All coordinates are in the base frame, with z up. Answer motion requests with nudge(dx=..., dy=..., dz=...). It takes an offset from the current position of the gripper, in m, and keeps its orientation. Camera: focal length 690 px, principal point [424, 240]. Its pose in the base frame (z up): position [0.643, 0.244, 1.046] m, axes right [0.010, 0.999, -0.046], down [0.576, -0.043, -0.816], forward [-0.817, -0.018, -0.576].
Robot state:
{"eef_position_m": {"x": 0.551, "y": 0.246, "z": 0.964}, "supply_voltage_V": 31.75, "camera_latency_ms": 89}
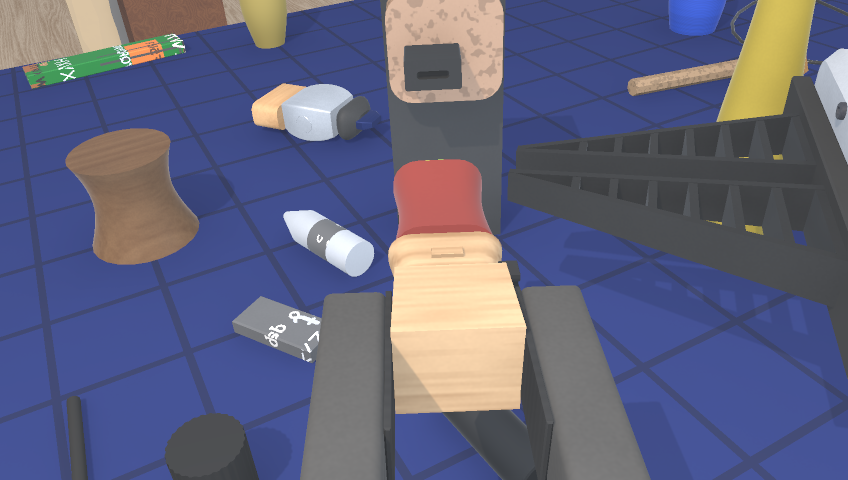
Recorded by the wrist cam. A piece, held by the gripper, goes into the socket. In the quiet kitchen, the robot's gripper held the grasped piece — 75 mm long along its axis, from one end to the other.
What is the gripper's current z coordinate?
0.964 m
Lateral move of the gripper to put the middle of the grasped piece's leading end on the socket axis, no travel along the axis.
nudge(dx=0.000, dy=0.001, dz=-0.002)
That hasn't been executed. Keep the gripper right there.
nudge(dx=0.000, dy=0.000, dz=0.000)
